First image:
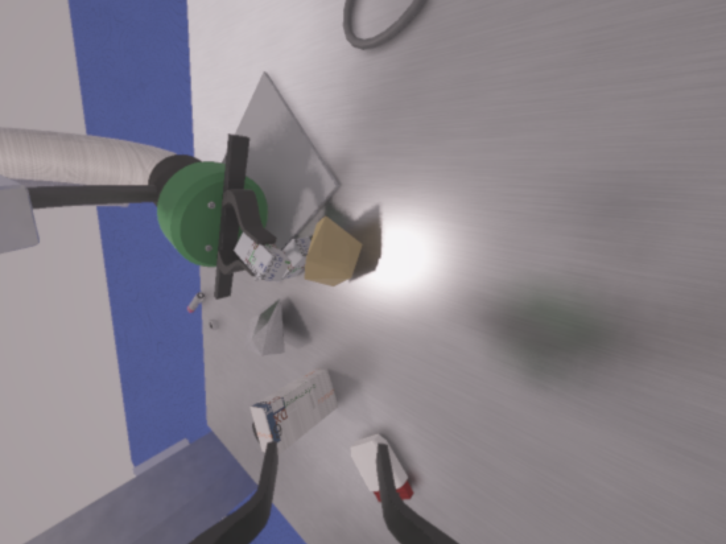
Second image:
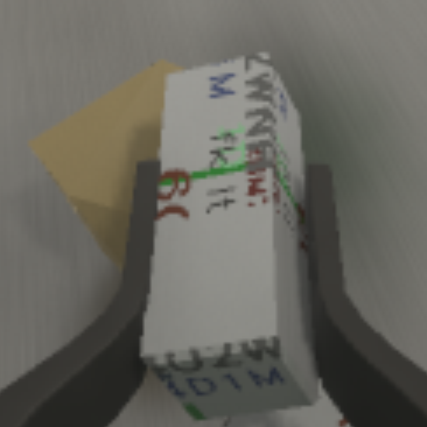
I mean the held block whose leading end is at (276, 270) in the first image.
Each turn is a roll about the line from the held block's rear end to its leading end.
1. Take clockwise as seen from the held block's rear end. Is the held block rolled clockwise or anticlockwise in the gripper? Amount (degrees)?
20 degrees anticlockwise
